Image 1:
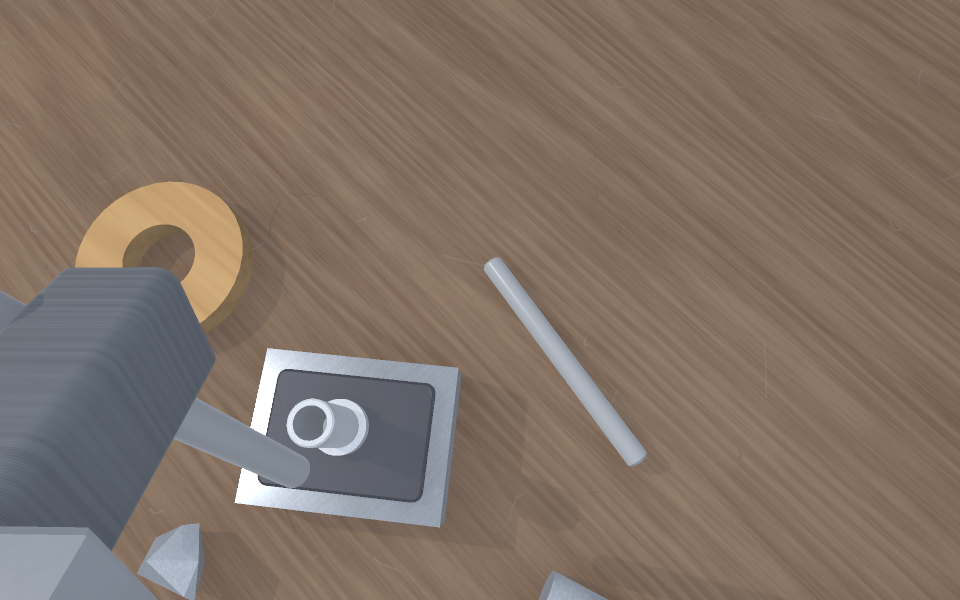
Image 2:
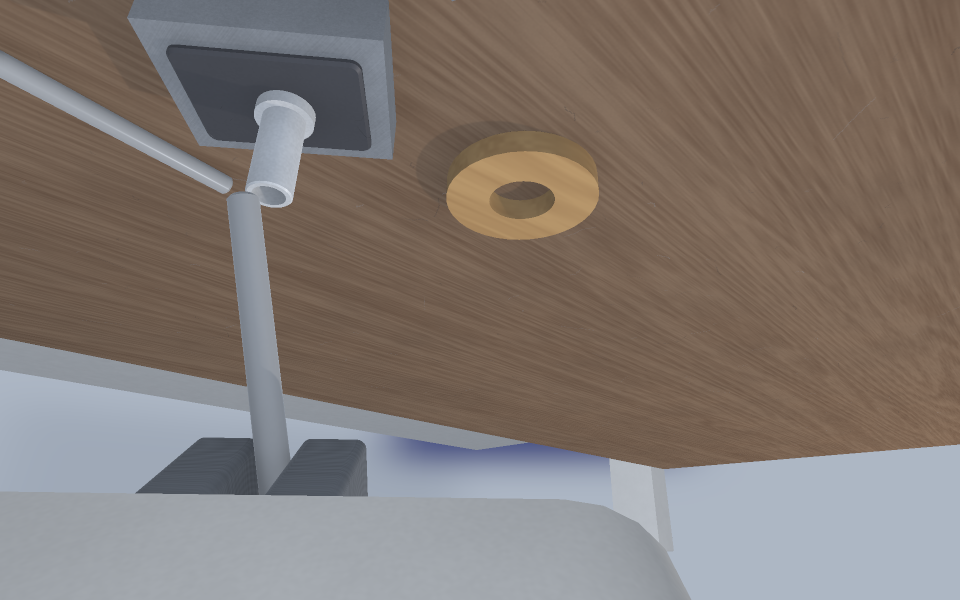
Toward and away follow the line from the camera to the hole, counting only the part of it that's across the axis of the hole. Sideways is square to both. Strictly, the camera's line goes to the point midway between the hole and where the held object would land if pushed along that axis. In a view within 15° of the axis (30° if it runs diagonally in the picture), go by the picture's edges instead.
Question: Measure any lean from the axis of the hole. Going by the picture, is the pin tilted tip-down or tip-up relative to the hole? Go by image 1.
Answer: tip-down
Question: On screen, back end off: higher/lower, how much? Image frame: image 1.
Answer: Higher, 15°
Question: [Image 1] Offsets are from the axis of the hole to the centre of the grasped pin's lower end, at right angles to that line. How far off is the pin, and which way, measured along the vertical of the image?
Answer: 11 mm toward the bottom
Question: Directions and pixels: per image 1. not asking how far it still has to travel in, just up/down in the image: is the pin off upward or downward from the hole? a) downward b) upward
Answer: a
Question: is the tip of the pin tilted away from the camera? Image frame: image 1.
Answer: no
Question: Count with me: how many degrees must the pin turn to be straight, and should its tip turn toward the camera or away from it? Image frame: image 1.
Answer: 11 degrees, away from the camera.
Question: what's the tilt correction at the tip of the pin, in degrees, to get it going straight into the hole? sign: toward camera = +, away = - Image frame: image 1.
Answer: -11°
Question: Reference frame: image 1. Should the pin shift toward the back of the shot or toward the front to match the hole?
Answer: Toward the back
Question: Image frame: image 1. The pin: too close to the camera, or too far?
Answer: Too close
